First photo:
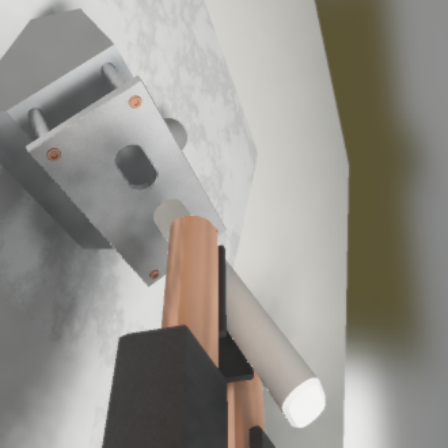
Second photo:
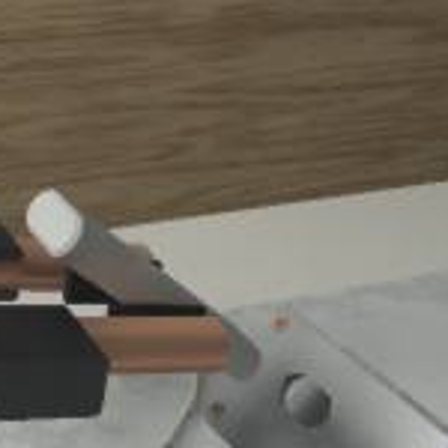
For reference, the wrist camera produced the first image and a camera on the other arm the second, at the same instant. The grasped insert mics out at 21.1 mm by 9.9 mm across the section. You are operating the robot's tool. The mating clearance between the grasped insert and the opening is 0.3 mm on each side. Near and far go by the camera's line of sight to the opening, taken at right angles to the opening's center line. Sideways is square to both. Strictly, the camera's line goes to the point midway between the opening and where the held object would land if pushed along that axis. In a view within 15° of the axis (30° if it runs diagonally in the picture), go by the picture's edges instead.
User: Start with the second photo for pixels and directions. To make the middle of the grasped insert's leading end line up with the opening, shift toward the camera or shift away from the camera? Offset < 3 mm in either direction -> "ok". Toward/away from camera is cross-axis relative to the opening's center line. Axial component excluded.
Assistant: ok
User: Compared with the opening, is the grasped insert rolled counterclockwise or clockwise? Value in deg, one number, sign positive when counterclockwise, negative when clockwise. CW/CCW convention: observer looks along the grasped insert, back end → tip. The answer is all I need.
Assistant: -2
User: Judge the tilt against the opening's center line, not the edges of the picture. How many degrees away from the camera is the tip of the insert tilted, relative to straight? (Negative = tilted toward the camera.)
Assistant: 2°
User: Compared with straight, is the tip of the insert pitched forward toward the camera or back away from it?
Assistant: The tip is pitched back away from the camera.
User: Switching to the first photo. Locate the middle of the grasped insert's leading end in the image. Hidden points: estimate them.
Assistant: [172, 220]
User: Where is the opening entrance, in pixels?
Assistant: [137, 169]
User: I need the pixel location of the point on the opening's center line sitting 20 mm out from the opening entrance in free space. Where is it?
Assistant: [160, 201]
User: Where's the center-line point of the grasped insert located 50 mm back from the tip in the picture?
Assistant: [266, 350]
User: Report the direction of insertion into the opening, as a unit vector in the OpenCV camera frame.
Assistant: [-0.49, -0.48, 0.73]
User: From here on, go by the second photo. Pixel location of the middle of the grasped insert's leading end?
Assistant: [236, 353]
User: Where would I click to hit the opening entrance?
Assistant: [303, 399]
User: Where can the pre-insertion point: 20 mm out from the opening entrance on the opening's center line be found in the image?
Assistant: [259, 369]
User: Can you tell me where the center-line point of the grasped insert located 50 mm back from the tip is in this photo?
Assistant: [101, 256]
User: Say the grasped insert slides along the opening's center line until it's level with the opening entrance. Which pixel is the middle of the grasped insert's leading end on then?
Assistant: [303, 399]
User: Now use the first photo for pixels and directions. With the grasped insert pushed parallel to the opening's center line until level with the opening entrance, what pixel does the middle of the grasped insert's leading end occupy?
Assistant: [137, 169]
